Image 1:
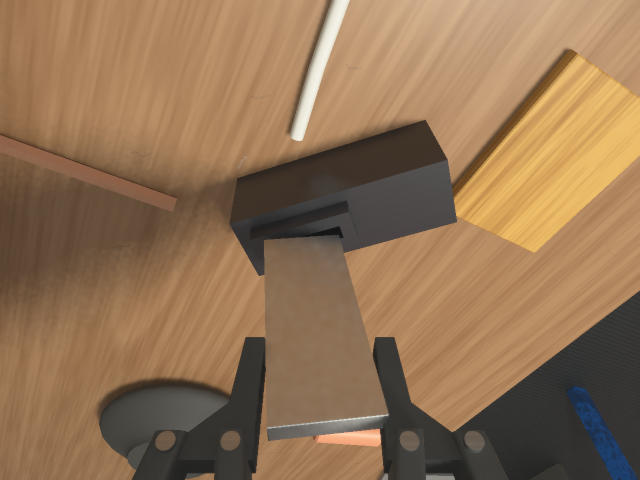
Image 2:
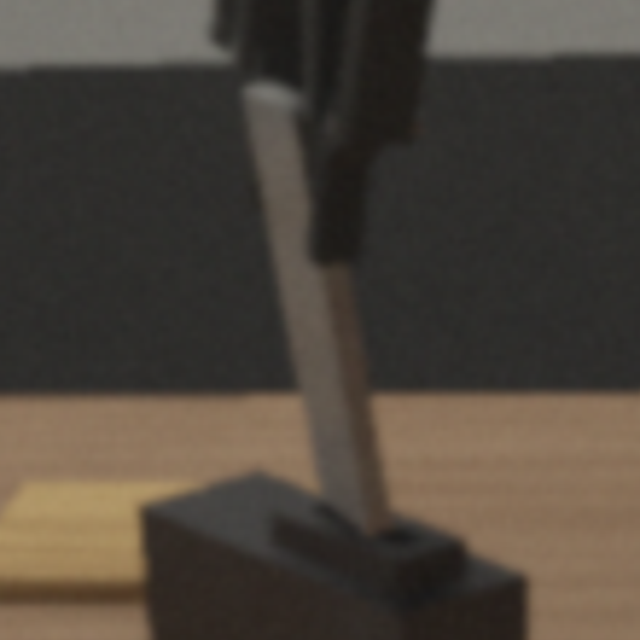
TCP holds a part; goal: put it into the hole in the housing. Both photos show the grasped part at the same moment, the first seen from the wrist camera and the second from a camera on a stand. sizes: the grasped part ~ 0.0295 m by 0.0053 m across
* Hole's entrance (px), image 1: (305, 242)
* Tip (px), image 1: (301, 242)
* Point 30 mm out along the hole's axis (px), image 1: (307, 296)
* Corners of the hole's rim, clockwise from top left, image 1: (267, 246), (339, 226), (343, 238), (272, 257)
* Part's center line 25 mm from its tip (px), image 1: (307, 281)
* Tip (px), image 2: (356, 513)
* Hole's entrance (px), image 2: (366, 523)
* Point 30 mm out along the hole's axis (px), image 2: (358, 376)
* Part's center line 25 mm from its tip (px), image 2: (334, 391)
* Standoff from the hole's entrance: 2.9 mm
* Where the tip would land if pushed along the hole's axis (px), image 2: (357, 527)
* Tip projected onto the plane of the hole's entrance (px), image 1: (301, 238)

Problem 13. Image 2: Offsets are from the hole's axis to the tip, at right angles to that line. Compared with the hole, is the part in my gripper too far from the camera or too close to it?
It's too close to the camera.

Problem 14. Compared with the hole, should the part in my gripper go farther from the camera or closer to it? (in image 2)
It should go farther from the camera.

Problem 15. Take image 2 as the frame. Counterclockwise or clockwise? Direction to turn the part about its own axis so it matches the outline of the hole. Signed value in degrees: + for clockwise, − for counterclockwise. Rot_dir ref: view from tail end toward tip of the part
-17

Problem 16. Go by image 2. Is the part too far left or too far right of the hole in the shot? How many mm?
Left, 1.8 mm

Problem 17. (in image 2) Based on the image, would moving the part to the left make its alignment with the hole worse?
Yes

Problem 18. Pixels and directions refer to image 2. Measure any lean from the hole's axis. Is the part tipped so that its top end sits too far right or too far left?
left

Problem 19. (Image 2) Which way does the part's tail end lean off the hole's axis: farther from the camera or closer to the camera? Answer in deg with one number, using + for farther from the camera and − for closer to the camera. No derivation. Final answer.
1

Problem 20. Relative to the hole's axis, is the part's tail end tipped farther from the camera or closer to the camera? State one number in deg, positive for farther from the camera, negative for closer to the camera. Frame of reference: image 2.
1
